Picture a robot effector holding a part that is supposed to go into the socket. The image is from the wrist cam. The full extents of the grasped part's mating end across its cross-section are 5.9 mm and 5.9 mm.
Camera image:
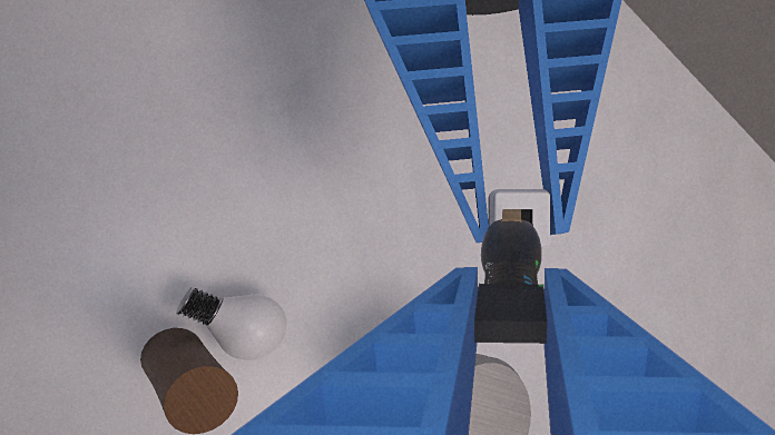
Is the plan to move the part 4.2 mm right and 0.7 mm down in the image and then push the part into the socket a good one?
Not yet. Tilt the part's tail end 4.3° right and 20.9° up in the image, pivoting on its leading end. Then make that move, and guide it straight in.
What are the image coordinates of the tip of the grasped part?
(511, 217)
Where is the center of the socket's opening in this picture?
(522, 219)
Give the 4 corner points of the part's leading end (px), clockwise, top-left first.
(502, 208), (520, 208), (520, 225), (502, 225)
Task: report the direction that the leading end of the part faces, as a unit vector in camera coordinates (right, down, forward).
[0.02, -0.35, 0.94]
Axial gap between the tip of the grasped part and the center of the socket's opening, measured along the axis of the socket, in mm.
Can't tell exactly from nearly end-on: about 0 to 16 mm. A look from the side would settle it.
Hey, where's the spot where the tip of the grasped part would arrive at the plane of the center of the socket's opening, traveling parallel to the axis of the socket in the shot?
(510, 217)
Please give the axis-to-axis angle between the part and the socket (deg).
21.4°
